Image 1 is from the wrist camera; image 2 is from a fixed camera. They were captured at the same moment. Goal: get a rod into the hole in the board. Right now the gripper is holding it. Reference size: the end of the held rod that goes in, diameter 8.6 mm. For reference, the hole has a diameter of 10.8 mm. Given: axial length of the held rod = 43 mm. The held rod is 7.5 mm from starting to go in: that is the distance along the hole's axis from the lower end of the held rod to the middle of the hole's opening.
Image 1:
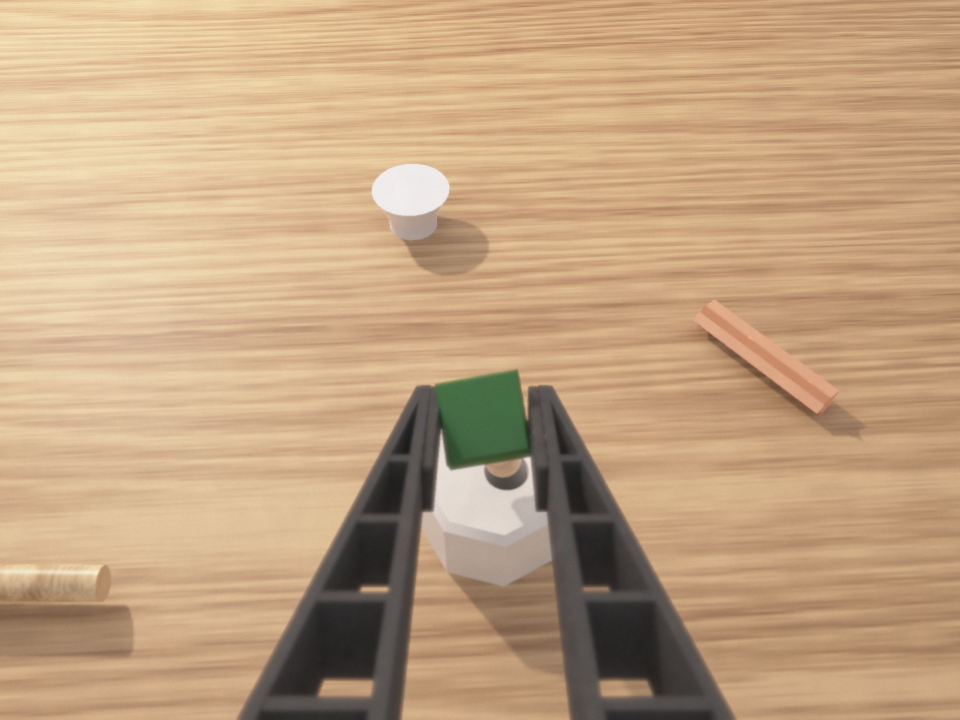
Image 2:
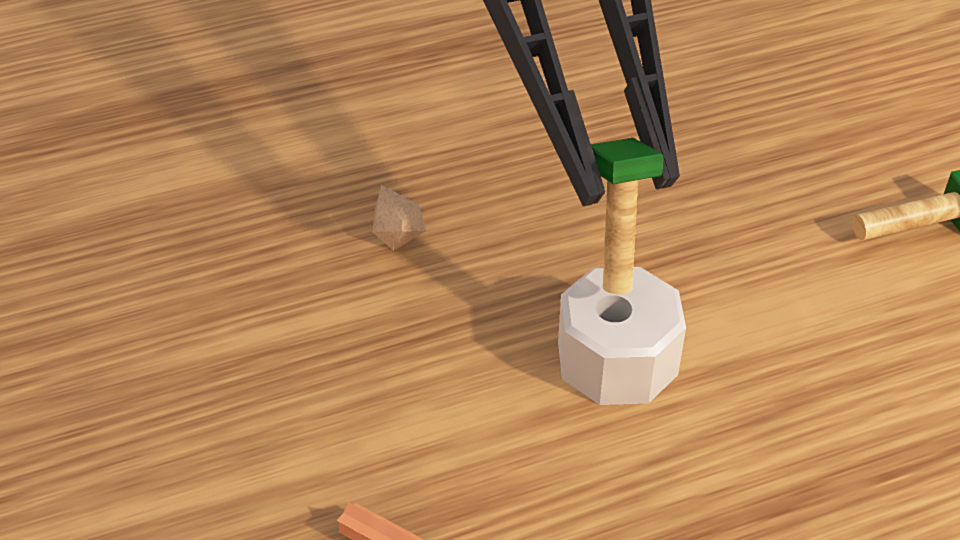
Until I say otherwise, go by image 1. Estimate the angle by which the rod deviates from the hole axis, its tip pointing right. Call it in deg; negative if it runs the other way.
+6
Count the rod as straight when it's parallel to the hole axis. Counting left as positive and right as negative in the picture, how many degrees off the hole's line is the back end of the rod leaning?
6°
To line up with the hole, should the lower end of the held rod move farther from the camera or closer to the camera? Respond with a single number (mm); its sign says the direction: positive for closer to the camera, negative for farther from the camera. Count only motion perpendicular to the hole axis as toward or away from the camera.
-1.3
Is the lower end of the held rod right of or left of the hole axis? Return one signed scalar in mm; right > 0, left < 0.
-0.9
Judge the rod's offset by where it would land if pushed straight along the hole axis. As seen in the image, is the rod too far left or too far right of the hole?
Too far left
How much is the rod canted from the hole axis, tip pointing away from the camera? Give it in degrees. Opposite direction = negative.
+21
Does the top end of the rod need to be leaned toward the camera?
No
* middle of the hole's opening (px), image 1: [506, 470]
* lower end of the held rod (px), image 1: [503, 458]
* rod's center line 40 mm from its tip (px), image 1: [483, 419]
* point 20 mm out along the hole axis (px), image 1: [508, 423]
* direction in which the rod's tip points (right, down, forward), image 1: [0.11, 0.29, 0.95]
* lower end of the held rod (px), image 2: [617, 287]
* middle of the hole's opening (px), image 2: [614, 308]
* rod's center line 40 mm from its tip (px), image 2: [623, 158]
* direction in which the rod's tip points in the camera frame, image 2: [0.00, 0.91, 0.42]
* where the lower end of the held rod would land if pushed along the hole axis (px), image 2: [615, 305]
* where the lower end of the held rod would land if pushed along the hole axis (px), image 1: [502, 475]
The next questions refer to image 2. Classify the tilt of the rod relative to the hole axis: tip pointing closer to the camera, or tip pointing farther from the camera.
closer
